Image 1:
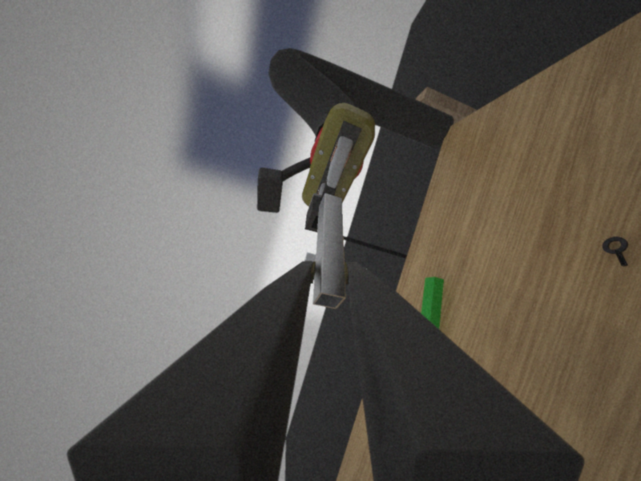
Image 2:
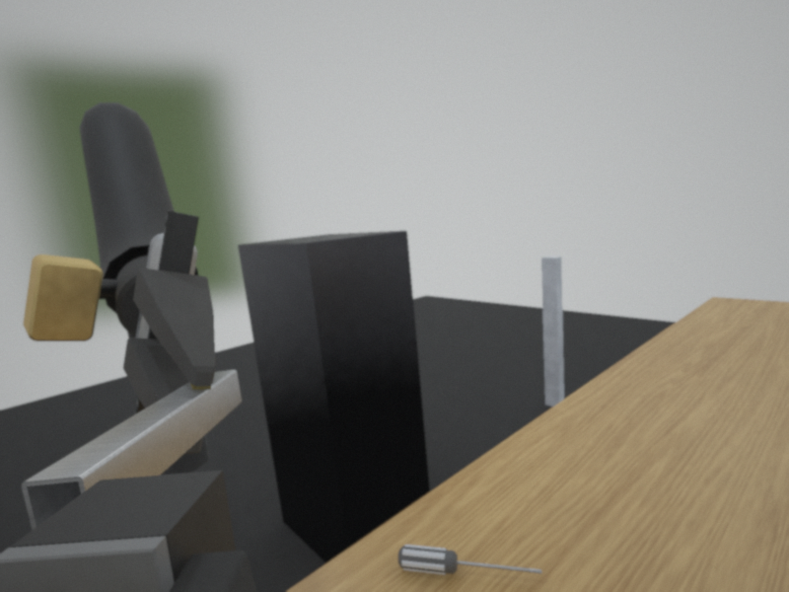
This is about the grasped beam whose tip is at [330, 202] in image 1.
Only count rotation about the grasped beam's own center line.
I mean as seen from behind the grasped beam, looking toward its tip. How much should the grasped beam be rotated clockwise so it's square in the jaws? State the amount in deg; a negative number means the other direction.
-20
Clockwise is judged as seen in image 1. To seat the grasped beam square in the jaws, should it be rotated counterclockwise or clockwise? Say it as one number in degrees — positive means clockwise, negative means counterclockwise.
-20
